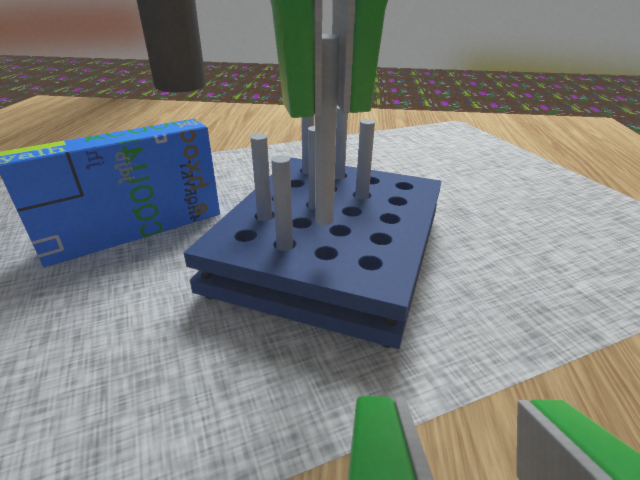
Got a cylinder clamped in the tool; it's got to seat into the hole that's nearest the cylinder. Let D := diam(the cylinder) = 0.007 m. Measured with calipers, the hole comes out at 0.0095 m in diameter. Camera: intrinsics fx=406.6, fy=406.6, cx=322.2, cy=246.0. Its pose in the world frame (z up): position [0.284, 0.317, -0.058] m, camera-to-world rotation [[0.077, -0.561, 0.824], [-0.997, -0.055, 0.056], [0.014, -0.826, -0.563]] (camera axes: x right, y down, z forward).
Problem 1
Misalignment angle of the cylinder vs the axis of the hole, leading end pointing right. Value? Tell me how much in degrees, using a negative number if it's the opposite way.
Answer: 0
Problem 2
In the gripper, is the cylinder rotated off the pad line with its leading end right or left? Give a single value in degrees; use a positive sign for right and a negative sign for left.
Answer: 0
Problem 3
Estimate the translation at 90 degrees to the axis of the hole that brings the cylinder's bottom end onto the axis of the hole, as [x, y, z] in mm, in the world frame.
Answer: [1.8, -0.9, 0.0]
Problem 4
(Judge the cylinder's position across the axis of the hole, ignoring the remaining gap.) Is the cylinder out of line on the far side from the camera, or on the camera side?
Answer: On the camera side, 2 mm.
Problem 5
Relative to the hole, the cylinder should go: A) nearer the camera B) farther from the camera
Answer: B
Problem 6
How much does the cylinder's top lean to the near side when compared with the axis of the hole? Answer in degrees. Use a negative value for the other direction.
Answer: 3
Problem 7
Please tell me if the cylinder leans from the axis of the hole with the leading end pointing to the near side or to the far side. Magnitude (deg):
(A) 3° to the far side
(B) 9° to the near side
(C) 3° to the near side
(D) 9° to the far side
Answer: A
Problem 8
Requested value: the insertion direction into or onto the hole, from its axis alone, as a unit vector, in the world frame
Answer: [0.00, 0.00, -1.00]
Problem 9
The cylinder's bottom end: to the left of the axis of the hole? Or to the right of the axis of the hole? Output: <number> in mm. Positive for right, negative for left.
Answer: -1
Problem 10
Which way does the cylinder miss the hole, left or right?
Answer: left
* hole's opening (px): (326, 253)
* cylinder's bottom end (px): (324, 220)
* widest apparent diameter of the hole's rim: 23 px
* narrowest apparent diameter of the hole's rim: 13 px
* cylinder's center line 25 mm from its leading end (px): (325, 160)
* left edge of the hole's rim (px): (314, 252)
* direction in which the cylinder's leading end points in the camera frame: [-0.01, 0.80, 0.60]
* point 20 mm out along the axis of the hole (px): (327, 210)
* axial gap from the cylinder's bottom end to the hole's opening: 17 mm
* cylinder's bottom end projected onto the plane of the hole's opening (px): (323, 255)
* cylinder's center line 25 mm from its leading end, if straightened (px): (325, 159)
